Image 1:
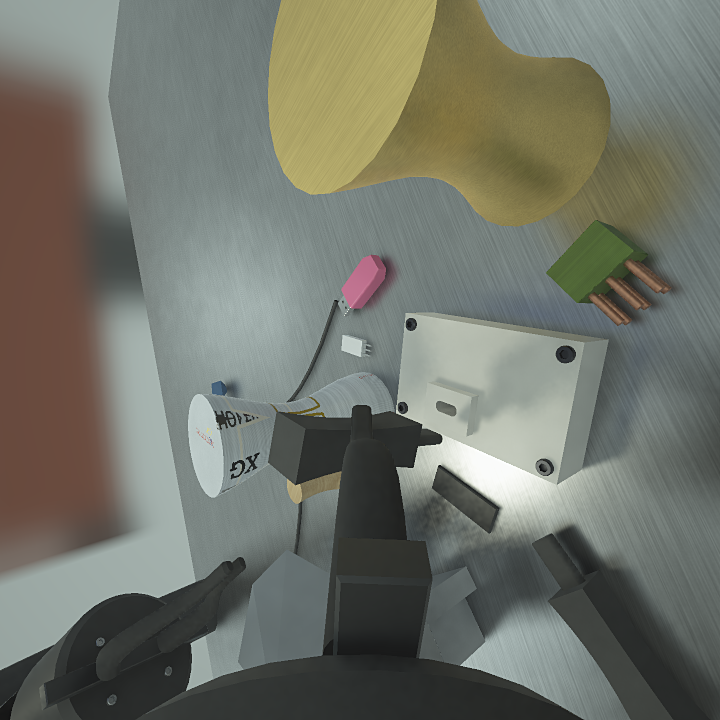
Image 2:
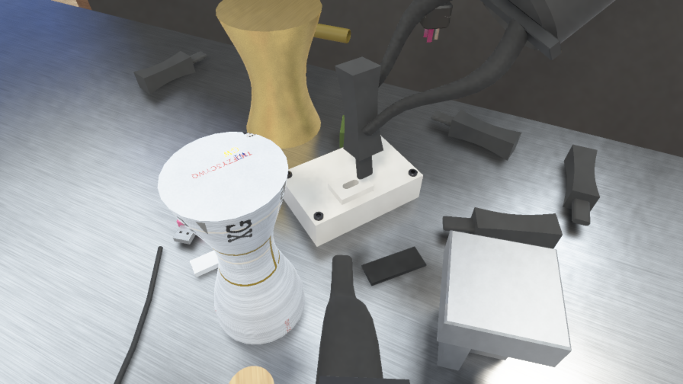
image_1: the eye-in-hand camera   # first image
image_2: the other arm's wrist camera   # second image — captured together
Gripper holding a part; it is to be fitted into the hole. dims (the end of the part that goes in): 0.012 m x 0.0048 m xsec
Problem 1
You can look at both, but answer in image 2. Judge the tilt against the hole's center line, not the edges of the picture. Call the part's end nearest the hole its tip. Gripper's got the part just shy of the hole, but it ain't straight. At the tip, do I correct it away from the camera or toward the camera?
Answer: Away
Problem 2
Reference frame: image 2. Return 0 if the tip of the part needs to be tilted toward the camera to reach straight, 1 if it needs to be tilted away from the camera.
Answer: 1
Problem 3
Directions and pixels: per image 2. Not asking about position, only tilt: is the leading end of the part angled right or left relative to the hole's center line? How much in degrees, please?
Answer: right, 6°
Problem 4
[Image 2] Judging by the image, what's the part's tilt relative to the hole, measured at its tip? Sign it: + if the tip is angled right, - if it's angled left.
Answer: 6°
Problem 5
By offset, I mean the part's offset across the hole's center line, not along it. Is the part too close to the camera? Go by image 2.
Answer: Yes.
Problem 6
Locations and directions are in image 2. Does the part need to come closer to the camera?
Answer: No.
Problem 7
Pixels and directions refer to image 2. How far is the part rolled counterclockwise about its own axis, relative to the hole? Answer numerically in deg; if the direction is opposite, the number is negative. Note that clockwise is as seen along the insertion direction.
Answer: 1
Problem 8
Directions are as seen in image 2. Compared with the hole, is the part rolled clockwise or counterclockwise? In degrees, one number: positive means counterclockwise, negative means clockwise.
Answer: 1
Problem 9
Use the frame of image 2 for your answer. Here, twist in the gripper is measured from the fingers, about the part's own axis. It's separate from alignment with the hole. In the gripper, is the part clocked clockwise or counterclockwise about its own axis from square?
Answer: counterclockwise
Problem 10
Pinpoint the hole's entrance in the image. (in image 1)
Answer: [445, 408]
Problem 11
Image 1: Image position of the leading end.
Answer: [432, 436]
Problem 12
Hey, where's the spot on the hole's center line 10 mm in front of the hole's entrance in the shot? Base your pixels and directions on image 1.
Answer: [432, 411]
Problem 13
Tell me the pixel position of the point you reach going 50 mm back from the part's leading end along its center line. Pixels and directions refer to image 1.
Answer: [347, 442]
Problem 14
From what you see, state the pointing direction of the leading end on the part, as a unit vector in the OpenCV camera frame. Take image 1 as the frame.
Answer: [0.75, 0.08, 0.65]
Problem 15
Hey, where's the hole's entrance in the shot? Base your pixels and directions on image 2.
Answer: [350, 184]
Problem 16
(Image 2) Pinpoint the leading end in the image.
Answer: [364, 175]
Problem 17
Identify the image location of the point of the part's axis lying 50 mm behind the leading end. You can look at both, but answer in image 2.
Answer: [360, 108]
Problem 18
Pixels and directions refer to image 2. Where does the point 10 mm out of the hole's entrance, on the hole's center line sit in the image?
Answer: [350, 174]
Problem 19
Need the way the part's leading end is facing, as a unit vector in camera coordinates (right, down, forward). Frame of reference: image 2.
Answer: [0.09, 0.77, 0.63]
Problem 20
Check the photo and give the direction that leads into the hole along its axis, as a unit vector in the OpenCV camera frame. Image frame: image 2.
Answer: [0.00, 0.68, 0.73]
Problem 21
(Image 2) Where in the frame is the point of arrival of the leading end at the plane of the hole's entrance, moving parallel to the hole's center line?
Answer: [363, 189]
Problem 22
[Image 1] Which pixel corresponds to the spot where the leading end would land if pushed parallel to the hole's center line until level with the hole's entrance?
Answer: [452, 430]
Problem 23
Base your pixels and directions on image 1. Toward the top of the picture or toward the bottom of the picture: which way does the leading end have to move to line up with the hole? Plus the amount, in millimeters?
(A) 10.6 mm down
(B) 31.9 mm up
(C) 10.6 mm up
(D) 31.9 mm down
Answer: C
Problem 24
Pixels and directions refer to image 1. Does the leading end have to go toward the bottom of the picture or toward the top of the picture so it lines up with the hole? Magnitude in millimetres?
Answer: up, 10.6 mm
